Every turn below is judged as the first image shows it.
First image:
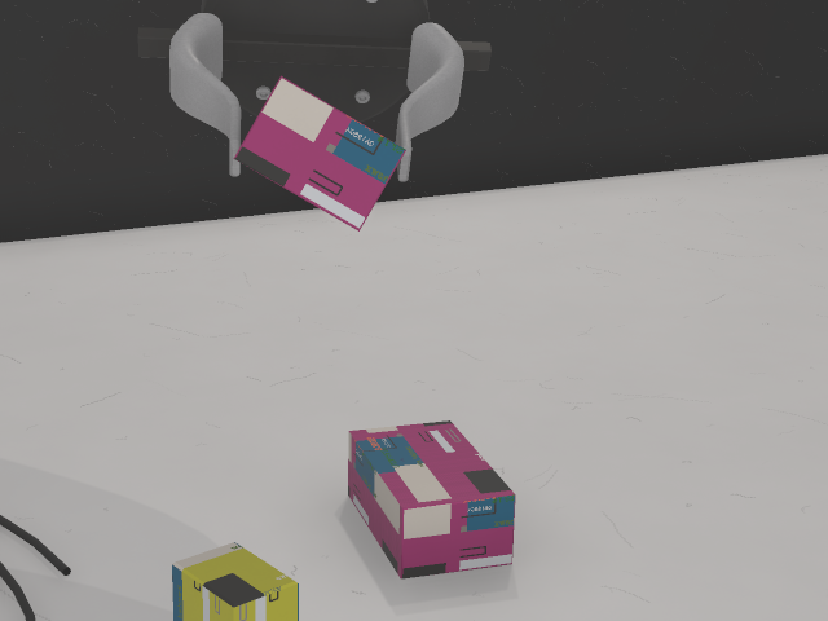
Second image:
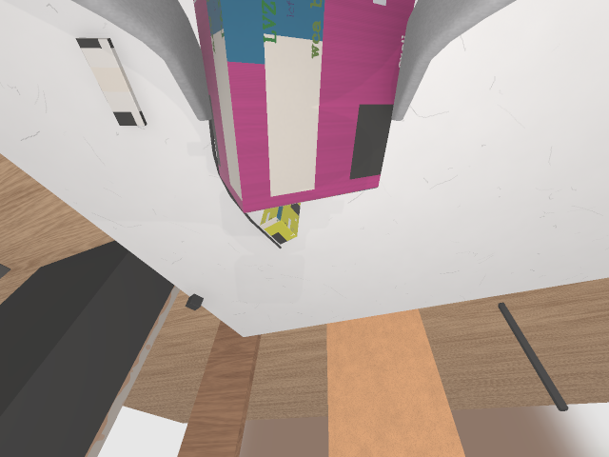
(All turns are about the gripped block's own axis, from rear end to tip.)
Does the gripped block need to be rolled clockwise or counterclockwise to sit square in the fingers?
Counterclockwise
